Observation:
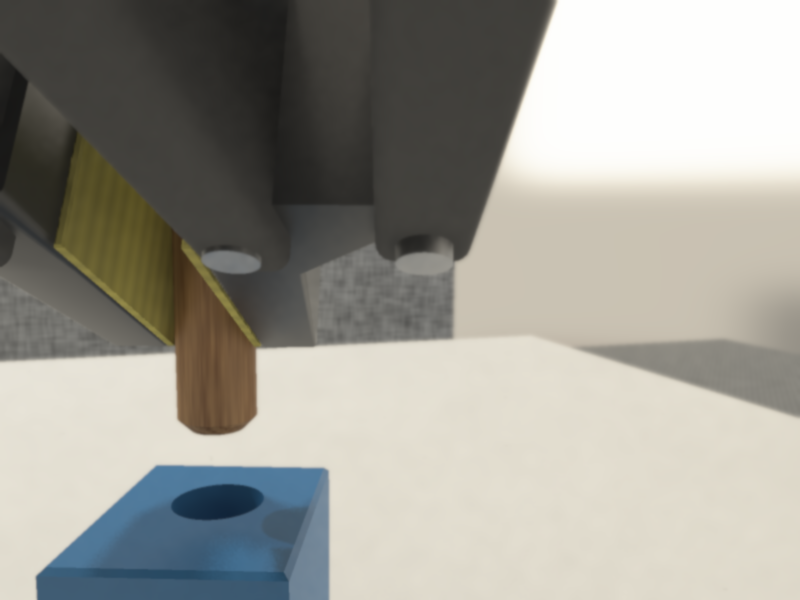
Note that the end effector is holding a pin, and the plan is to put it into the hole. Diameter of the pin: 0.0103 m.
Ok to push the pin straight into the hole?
Yes. It's lined up and straight, so push it straight in.
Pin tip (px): [218, 427]
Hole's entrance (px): [218, 501]
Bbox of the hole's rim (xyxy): [170, 484, 263, 520]
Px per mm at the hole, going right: 7.8
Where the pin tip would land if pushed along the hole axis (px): [219, 500]
